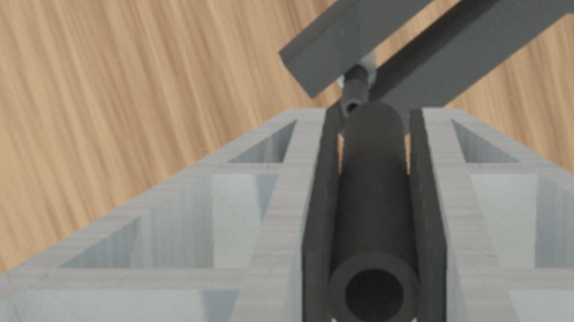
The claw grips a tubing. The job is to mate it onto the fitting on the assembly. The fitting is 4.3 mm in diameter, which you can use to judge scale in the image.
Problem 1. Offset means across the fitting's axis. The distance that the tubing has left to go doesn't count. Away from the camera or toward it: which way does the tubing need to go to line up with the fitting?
away

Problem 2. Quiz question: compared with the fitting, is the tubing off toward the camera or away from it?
Toward it

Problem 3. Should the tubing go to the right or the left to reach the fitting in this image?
The left

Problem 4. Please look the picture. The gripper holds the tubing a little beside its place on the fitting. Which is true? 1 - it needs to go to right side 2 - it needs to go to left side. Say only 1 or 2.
2
